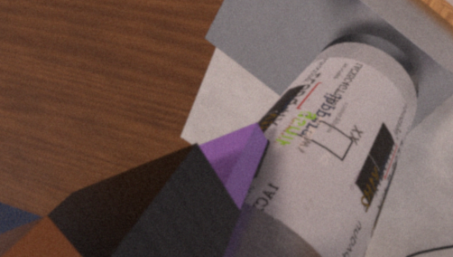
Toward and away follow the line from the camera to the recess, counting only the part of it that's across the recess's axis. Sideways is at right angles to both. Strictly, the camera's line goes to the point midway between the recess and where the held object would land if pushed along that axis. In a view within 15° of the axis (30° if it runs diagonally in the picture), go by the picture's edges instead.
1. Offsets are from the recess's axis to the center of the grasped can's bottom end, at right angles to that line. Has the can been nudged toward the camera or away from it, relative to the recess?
Toward it
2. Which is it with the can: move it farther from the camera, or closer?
Move it farther from the camera, 3 mm.
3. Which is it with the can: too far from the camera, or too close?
Too close to the camera, 3 mm.
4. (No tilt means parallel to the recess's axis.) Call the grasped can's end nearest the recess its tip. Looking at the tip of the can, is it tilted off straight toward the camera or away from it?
Toward
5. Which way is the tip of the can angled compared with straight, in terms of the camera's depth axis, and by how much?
Toward the camera, 6°
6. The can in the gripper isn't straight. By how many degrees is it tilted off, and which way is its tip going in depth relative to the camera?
6°, tip toward the camera
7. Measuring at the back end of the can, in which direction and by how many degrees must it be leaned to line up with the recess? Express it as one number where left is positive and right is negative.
-4°
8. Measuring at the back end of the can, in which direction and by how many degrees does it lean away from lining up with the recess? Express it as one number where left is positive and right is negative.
+4°
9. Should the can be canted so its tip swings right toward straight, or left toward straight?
Left
